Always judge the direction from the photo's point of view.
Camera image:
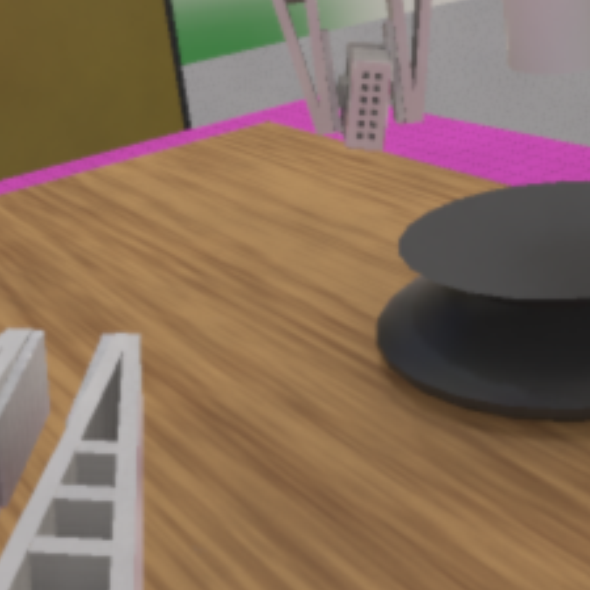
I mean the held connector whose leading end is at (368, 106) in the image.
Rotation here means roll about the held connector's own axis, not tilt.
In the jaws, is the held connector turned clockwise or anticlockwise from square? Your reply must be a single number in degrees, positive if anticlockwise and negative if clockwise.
-13
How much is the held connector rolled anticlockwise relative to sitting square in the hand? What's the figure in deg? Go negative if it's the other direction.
-13
